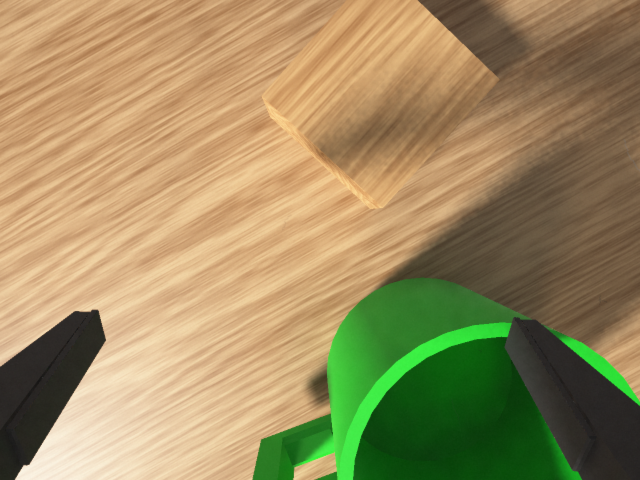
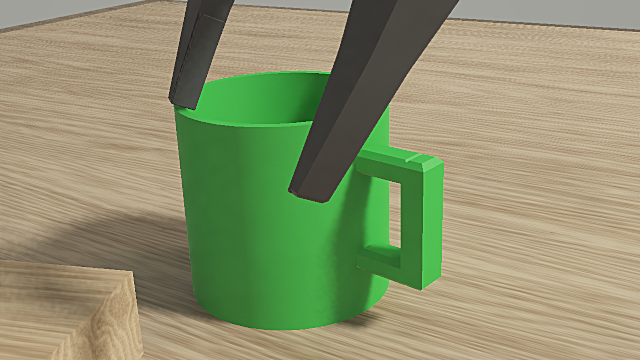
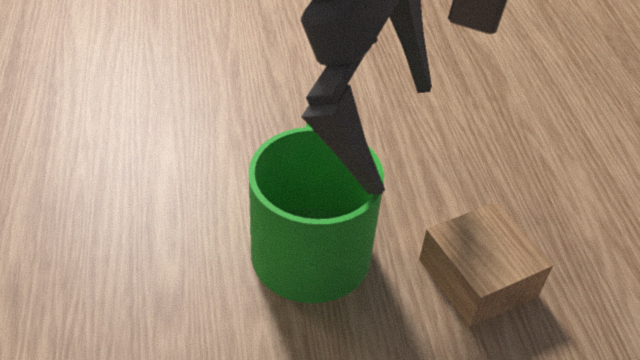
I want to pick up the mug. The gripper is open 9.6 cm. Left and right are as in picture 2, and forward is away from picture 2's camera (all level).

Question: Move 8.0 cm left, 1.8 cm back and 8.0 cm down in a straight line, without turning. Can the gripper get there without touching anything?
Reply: No.
